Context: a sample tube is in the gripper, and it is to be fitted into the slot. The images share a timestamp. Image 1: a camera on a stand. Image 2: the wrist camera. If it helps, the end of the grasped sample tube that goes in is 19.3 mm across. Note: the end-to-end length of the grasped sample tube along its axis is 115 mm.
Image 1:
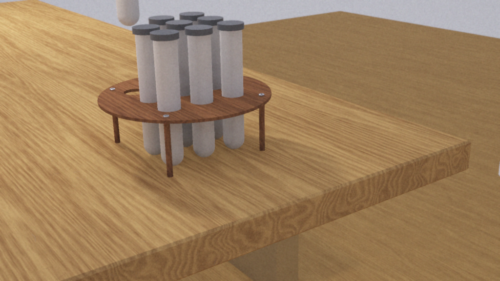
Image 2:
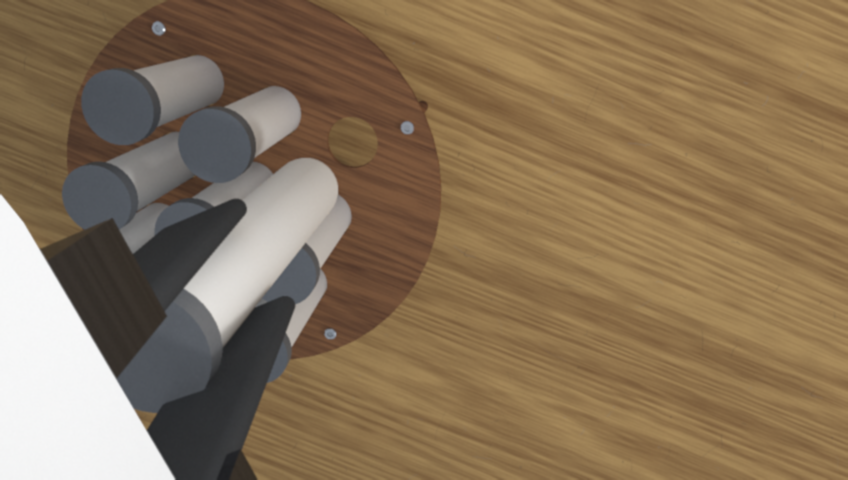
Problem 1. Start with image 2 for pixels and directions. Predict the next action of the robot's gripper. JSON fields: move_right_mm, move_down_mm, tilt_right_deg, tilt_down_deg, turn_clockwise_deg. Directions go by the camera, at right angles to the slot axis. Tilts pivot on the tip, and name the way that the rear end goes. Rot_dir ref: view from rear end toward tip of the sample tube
{"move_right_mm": 0.0, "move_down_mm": 0.0, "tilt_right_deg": 0, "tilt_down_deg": 0, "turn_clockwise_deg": 0}
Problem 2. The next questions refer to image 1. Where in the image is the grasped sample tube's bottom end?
(129,25)
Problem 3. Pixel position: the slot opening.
(134,91)
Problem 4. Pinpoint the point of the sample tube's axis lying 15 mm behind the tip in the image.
(127,8)
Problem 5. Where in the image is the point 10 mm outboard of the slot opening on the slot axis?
(134,81)
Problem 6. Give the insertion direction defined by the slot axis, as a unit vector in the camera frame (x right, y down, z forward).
[0.02, 0.94, 0.35]
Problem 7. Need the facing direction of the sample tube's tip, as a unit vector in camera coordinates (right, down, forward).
[0.02, 0.94, 0.35]
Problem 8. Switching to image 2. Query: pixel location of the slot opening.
(352,142)
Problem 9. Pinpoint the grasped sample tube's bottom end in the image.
(313,181)
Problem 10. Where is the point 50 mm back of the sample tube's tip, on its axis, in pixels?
(264,232)
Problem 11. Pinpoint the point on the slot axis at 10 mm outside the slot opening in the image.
(346,148)
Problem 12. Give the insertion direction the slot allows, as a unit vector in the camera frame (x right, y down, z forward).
[0.11, -0.33, 0.94]
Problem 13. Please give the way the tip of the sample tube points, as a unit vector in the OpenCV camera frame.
[0.11, -0.33, 0.94]
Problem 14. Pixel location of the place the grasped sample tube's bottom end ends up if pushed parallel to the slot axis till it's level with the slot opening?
(352,142)
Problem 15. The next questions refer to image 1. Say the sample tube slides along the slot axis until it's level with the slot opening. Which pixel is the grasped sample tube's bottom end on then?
(134,91)
